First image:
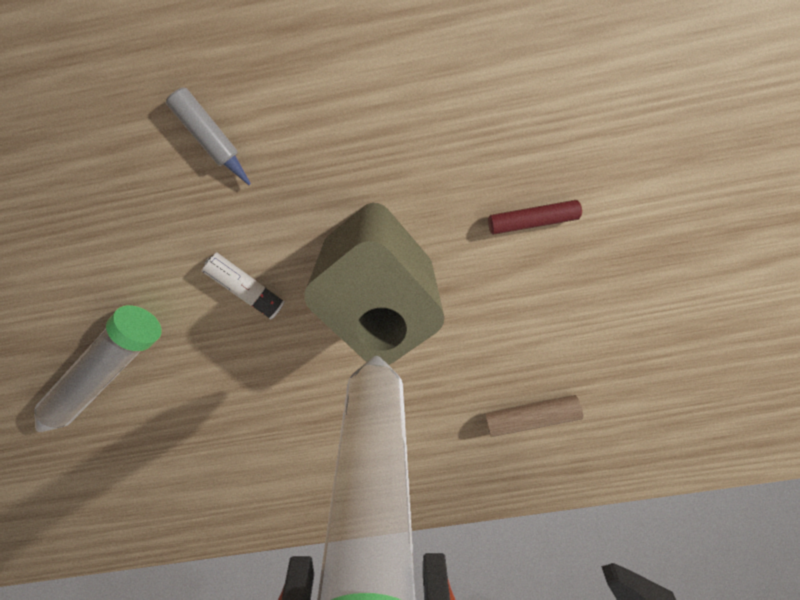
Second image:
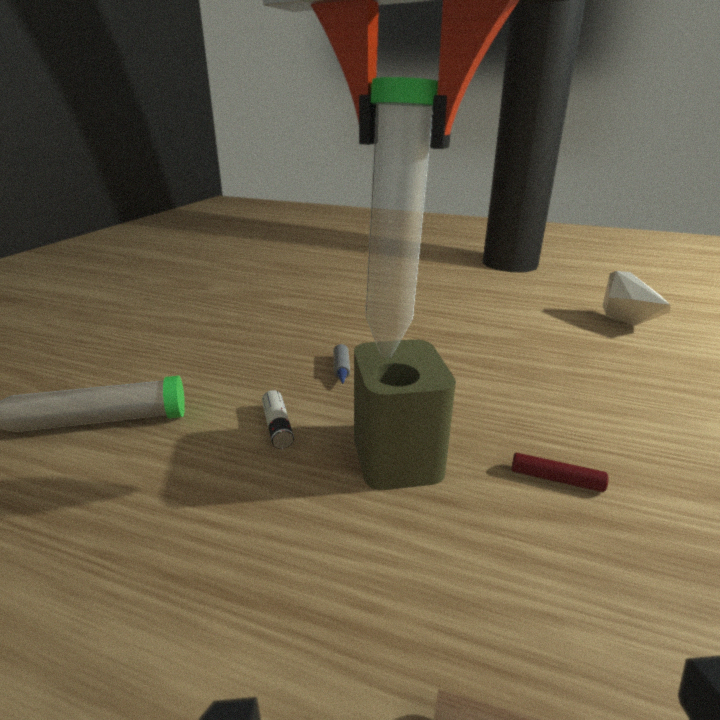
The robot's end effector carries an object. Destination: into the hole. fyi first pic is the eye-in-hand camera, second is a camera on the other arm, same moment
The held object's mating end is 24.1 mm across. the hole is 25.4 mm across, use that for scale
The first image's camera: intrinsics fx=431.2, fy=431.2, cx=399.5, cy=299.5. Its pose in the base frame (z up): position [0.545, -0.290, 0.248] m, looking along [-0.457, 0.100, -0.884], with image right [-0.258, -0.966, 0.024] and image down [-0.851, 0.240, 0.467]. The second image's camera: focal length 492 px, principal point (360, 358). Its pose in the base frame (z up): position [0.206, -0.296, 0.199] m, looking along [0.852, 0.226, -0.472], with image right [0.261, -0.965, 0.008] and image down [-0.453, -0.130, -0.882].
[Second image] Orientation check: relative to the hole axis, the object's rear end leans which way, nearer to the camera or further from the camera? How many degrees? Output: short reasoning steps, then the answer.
If it were straight, the object would be seen about 62° from end-on
It's seen about 66° from end-on
Its rear end leans 66 - 62 = 4° further from the camera, so its leading end points nearer to the camera
=> further, 4°
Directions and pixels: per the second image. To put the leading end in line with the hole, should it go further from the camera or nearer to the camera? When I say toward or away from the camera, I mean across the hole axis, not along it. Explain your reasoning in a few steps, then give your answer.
The second image: leading end at (386, 355), hole at (396, 374)
The first image: leading end at (376, 361), hole at (381, 329)
Let g be the gap along the axis, d the offset away from the second image's camera, and s the offset to the right in the second image
s ≈ -6.1 mm
In the second image it looks 9.5 mm out along the axis: 0.87 g + 0.5 d + 0.01 s = 9.5
In the first image it looks 15.2 mm out along the axis: 0.53 g - 0.75 d - 0.4 s = 15.2
Solving: g = 14.8 mm, d = -6.6 mm
=> further
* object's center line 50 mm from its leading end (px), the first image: (373, 433)
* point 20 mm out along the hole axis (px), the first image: (380, 352)
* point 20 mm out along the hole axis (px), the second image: (398, 341)
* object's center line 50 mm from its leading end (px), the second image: (393, 260)
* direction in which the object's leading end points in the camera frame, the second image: [-0.05, 0.91, 0.42]
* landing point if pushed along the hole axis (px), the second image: (385, 379)
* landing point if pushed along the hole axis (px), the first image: (376, 344)
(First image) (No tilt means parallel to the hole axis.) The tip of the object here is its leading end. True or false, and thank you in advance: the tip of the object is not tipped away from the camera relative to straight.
False
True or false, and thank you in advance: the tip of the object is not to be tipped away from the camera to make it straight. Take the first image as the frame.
True
